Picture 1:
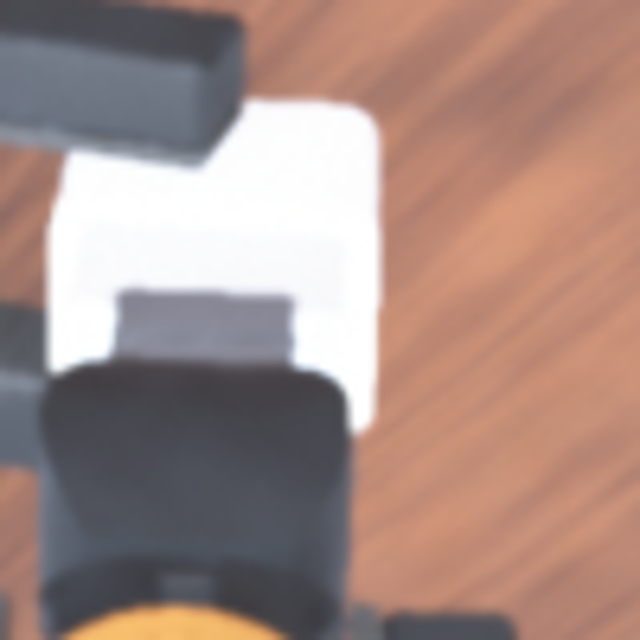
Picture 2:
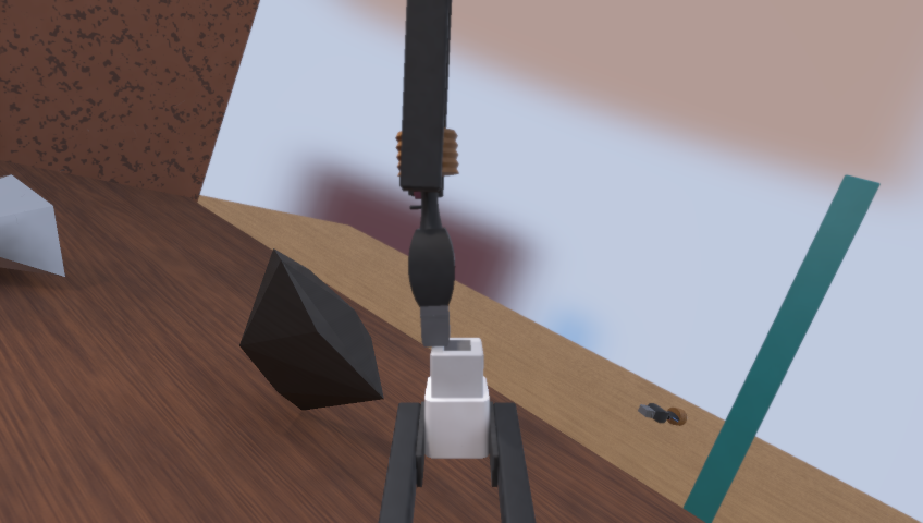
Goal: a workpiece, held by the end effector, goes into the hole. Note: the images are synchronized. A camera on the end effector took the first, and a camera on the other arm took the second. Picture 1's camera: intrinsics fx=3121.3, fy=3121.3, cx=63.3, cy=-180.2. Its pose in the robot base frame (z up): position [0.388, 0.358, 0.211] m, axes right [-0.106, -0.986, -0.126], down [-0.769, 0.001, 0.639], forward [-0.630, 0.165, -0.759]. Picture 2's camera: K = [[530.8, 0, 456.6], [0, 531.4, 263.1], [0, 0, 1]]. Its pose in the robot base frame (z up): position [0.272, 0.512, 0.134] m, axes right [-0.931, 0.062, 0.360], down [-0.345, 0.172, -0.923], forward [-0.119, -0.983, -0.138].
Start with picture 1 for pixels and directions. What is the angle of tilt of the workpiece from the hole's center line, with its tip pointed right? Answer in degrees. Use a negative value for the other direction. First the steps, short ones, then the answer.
Tip at (205, 336)
30 mm back along its center line: (188, 612)
If it were straight, that would be at (171, 635)
The difference has a component of 14.6 px right
At about 20.97 px/mm, that's 14.6 / 20.97 = 0.7 mm
Its back end leans asin(0.7 / 30) = 1° that way, so its tip points left
So: -1
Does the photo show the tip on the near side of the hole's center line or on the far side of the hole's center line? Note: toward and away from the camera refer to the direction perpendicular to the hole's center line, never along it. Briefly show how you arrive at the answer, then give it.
Picture 1: tip at (205, 336), hole at (202, 413)
Picture 2: tip at (436, 342), hole at (457, 345)
Let g be the gap along the axis, d the offset away from picture 1's camera, and s the offset to the right in picture 1
s ≈ -0.3 mm
In picture 1 it looks -4.3 mm out along the axis: 0.5 g + 0.87 d = -4.3
In picture 2 it looks 0.7 mm out along the axis: 0.96 g - 0.02 d + 0.26 s = 0.7
Solving: g = 0.7 mm, d = -5.3 mm
So: near side
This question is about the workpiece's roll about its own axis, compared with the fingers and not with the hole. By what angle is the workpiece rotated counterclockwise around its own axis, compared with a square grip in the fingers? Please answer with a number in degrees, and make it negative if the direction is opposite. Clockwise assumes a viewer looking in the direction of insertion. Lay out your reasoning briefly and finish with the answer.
Across its tip, its midline runs from (129, 333) to (282, 339)
Square in the fingers, that would run from (129, 333) to (282, 339)
So it's rolled about 0°
So: 0
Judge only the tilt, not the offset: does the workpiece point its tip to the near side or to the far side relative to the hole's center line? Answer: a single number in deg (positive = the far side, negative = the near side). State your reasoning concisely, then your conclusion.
Tip at (205, 336)
30 mm back along its center line: (188, 612)
If it were straight, that would be at (171, 635)
The difference has a component of 25.2 px to the near side
At about 18.01 px/mm, that's 25.2 / 18.01 = 1.4 mm
Its back end leans asin(1.4 / 30) = 3° that way, so its tip points to the far side
So: +3
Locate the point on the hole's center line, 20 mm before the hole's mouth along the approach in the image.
(180, 606)
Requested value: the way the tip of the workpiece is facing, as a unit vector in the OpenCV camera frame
[0.07, -0.28, 0.96]
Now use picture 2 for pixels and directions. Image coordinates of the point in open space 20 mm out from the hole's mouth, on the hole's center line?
(457, 268)
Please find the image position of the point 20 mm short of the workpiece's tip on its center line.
(432, 265)
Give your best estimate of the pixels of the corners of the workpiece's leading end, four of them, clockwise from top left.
(426, 339), (448, 338), (447, 346), (424, 347)
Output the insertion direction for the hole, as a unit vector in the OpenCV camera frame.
[0.00, 0.99, 0.11]
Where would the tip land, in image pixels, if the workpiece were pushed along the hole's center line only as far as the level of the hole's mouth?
(436, 344)
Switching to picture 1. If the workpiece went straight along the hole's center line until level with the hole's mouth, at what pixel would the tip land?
(206, 331)
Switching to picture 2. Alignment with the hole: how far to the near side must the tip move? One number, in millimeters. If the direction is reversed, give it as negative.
+0.2
